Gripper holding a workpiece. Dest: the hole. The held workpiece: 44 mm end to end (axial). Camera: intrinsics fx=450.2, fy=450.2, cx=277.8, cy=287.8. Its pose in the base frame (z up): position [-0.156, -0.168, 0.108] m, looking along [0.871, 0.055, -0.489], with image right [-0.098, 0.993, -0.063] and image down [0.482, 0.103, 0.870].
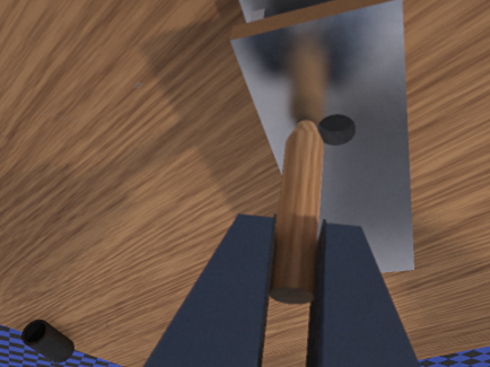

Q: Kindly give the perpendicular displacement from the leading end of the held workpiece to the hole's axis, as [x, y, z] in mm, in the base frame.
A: [0.2, 7.3, 0.0]
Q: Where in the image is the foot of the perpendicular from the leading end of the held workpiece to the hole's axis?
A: (336, 131)
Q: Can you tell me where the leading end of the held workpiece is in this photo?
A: (306, 127)
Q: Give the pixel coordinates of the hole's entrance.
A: (336, 130)
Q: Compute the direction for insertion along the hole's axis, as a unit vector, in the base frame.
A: [0.00, 0.00, -1.00]
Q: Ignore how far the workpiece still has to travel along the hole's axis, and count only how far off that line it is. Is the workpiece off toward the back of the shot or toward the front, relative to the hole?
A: Toward the front
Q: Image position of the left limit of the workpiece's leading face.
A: (296, 127)
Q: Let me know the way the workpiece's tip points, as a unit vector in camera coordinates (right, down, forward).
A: [0.09, -0.91, 0.39]
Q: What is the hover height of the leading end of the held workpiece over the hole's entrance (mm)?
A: 0.4 mm
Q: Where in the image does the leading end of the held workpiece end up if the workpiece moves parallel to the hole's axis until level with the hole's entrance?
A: (306, 126)
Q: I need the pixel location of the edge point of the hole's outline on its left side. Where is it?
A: (316, 130)
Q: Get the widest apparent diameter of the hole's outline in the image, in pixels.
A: 40 px
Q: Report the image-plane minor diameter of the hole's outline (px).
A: 31 px
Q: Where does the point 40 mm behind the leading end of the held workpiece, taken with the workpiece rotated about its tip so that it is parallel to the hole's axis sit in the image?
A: (299, 268)
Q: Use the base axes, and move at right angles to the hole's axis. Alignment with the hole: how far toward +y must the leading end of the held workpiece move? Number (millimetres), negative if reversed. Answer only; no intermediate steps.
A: 7.3
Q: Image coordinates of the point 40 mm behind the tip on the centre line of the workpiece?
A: (292, 278)
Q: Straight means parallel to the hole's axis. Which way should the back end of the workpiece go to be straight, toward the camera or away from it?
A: Toward the camera, by 5.9°.
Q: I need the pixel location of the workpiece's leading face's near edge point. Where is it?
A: (305, 120)
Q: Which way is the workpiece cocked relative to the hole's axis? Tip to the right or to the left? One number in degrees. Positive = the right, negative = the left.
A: 2.1
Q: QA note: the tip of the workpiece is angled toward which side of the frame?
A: Right
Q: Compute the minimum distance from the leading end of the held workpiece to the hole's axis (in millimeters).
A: 7.4 mm
